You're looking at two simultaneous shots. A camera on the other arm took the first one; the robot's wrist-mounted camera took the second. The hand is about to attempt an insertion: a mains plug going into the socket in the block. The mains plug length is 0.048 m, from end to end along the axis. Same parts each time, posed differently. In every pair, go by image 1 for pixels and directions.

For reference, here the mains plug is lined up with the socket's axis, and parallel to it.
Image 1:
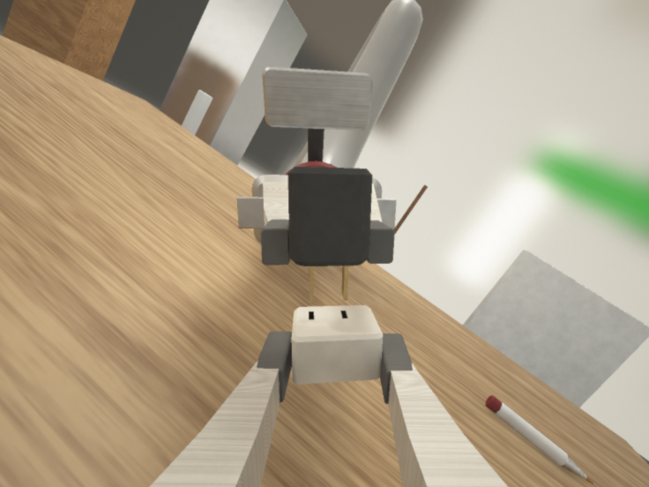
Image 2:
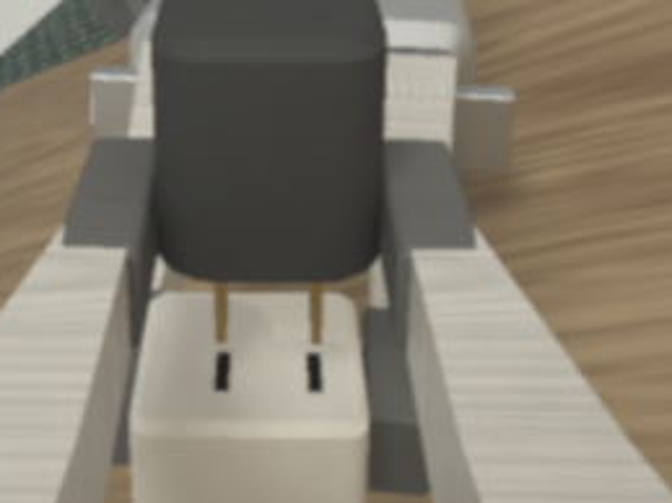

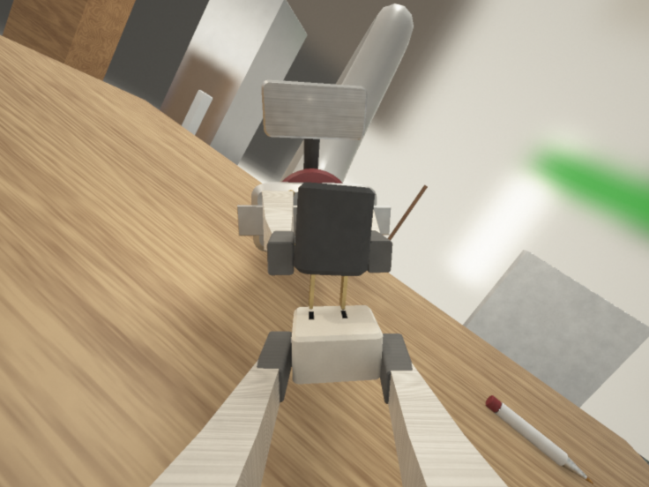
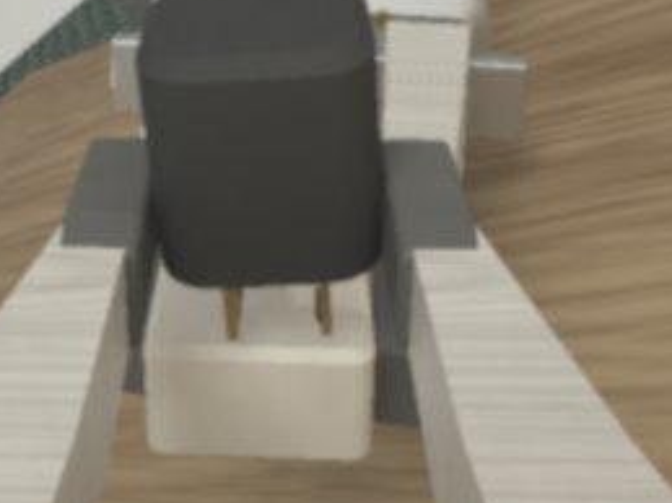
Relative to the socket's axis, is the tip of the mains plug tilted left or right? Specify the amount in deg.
left, 4°
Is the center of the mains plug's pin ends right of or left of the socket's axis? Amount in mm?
left, 1 mm
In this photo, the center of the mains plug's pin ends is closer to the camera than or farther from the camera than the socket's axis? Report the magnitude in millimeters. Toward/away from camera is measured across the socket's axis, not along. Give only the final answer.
farther, 5 mm
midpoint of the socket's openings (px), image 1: [327, 315]
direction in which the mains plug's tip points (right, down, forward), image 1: [-0.08, 0.99, 0.15]

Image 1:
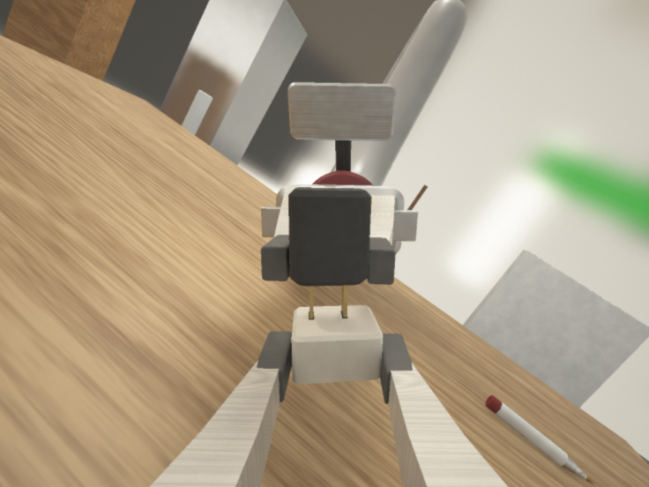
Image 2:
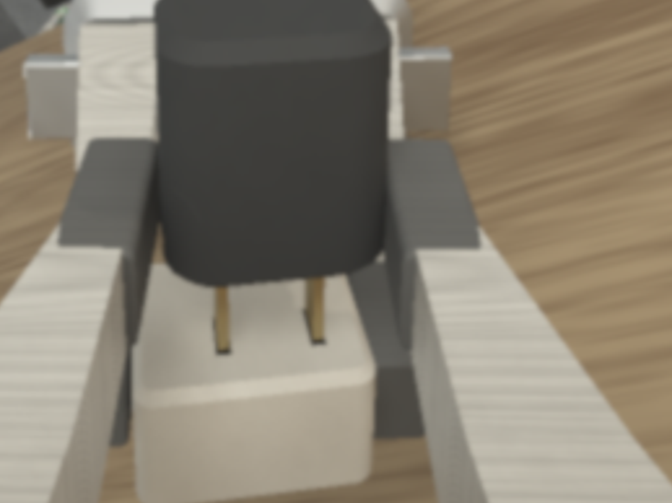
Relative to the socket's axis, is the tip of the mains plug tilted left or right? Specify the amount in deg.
0°
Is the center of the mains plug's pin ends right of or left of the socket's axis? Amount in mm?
0 mm
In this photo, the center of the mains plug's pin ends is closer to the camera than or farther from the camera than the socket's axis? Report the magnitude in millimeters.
0 mm
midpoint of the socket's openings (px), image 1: [327, 315]
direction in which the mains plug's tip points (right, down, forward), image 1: [-0.02, 0.97, 0.23]
